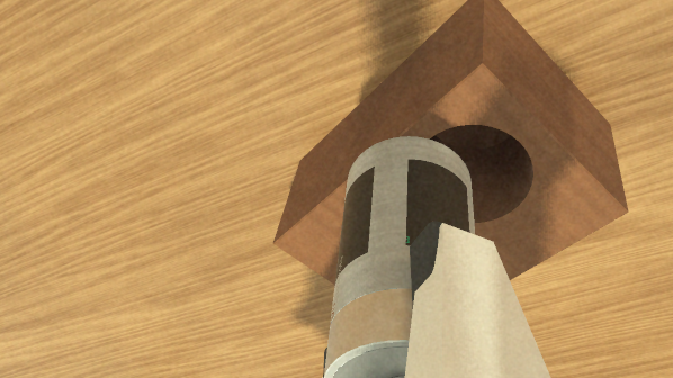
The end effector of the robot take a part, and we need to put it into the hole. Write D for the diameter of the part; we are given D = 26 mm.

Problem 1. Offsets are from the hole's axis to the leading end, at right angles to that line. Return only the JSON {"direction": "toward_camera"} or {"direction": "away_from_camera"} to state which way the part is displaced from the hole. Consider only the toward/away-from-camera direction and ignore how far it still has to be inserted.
{"direction": "toward_camera"}
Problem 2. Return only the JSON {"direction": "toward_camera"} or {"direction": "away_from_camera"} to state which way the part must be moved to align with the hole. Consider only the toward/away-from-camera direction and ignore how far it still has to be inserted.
{"direction": "away_from_camera"}
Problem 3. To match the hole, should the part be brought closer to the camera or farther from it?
Farther
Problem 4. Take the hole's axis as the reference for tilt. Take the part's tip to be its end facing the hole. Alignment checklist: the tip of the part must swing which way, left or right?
right
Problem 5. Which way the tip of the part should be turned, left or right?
It should be turned to the right.
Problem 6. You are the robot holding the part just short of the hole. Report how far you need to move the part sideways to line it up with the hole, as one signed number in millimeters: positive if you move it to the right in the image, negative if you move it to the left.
+14 mm
